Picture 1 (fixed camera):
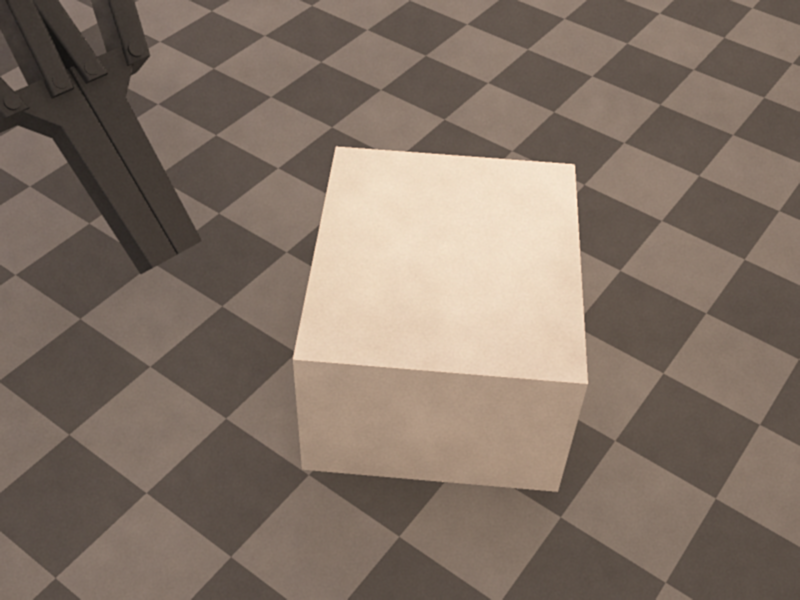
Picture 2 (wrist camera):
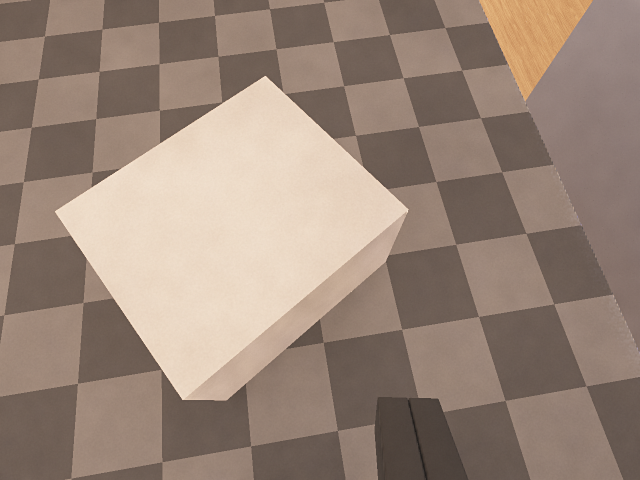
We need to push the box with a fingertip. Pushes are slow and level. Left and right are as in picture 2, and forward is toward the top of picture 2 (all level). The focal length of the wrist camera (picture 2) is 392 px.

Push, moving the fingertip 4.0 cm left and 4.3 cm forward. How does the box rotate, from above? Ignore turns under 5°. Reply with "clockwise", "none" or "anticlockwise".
none

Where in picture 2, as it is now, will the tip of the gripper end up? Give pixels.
(278, 277)

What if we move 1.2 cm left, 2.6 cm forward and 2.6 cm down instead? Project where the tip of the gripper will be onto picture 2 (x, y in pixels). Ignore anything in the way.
(356, 340)

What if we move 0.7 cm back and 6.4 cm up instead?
(493, 479)

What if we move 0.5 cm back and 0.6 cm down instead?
(403, 432)
